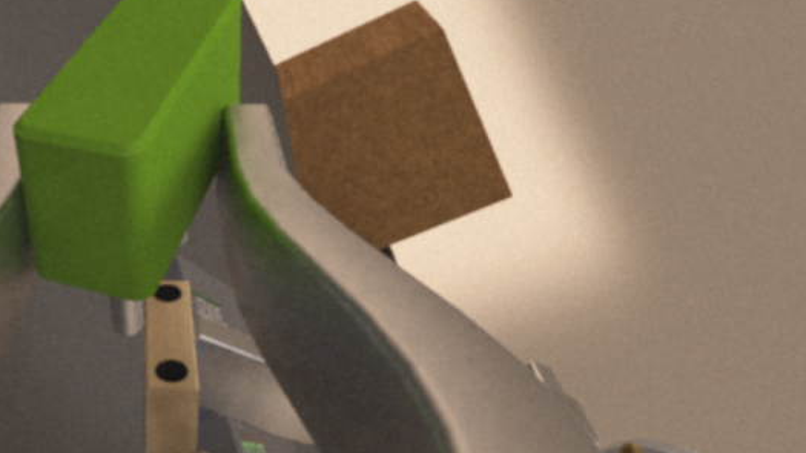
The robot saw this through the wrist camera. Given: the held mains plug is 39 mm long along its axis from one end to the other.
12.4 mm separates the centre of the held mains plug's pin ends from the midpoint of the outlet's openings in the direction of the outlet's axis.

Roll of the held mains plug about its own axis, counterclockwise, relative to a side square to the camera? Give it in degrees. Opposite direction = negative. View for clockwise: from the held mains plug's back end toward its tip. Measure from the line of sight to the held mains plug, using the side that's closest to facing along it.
-23

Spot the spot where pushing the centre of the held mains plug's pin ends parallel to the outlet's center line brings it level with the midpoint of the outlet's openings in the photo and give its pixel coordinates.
(151, 345)

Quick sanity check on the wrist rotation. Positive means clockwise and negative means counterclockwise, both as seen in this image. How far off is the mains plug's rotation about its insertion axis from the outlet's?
22°

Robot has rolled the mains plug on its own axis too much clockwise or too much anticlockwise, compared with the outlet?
clockwise

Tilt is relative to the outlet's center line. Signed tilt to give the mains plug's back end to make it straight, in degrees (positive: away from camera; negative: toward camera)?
+8°

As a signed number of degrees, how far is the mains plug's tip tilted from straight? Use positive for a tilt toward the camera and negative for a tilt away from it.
-8°

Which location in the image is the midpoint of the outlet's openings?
(169, 329)

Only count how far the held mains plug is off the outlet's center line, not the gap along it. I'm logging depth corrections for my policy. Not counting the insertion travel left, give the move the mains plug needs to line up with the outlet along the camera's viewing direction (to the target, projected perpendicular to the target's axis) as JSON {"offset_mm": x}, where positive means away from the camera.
{"offset_mm": 3.9}

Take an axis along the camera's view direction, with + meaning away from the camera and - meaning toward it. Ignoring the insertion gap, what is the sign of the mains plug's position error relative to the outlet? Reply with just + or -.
-

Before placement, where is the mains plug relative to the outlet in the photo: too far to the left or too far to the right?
It's too far to the left.

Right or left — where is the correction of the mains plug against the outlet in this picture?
Right

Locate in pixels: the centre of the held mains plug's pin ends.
(151, 280)

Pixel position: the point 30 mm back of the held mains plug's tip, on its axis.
(141, 113)

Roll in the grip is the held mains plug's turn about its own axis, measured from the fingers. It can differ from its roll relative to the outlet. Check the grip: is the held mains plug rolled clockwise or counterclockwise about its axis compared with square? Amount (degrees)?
Clockwise, 22°
